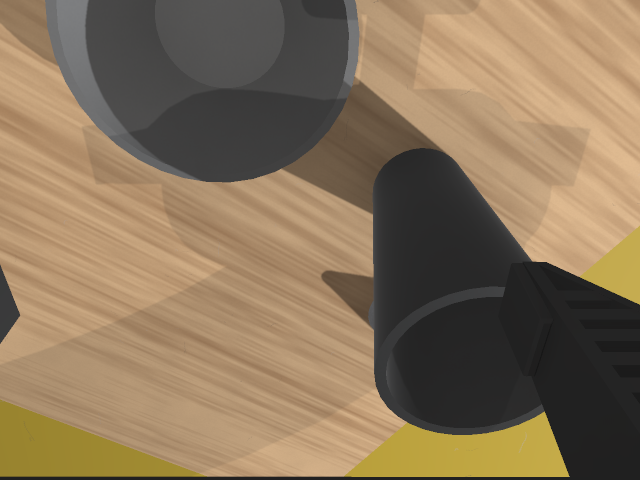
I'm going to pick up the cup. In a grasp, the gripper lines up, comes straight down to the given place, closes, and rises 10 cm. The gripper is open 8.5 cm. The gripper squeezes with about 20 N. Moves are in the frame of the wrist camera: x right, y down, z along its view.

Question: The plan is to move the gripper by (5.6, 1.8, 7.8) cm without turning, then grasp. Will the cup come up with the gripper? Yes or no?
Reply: Yes
